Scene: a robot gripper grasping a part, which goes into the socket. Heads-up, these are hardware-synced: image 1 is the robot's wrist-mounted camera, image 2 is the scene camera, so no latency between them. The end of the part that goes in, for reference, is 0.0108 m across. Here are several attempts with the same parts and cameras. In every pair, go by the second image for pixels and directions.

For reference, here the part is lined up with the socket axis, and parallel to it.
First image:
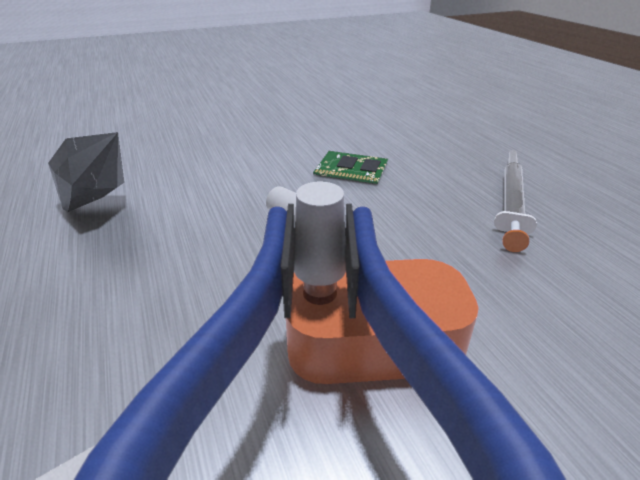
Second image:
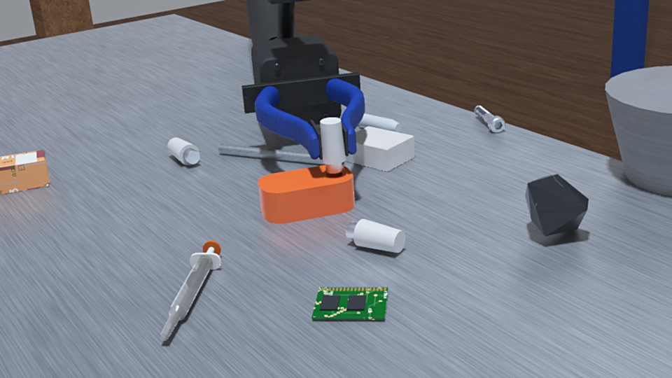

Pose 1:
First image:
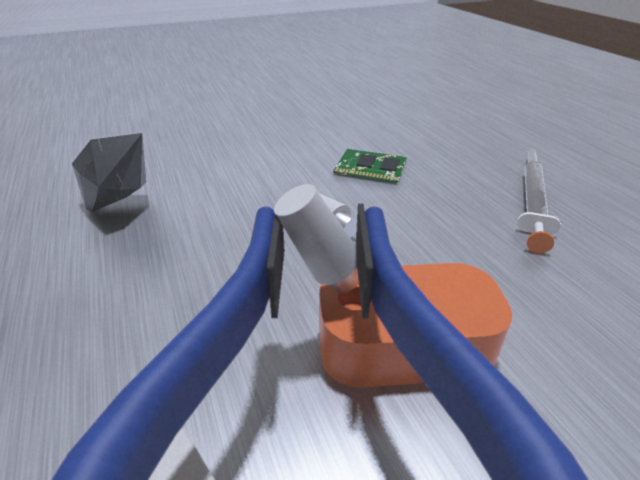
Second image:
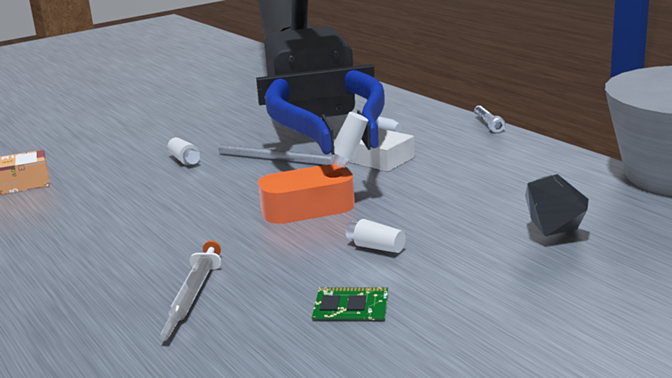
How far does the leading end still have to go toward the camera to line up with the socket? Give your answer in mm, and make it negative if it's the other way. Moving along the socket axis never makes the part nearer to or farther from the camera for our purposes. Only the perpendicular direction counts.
0

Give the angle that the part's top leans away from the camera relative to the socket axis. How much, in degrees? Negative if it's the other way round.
6
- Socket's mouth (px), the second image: (334, 174)
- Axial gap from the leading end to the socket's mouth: 7 mm
